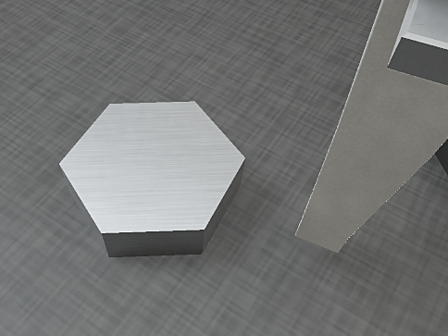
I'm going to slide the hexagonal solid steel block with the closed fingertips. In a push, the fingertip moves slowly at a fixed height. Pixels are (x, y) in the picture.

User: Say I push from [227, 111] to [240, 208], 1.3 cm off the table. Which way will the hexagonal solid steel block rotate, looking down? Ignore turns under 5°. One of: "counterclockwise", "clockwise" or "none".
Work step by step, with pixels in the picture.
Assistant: In the picture, it goes mostly down.
The center of mass is at [154, 175].
The push's line passes right of the center of mass.
Pushing down, right of the center of mass, turns it clockwise.
Answer: clockwise
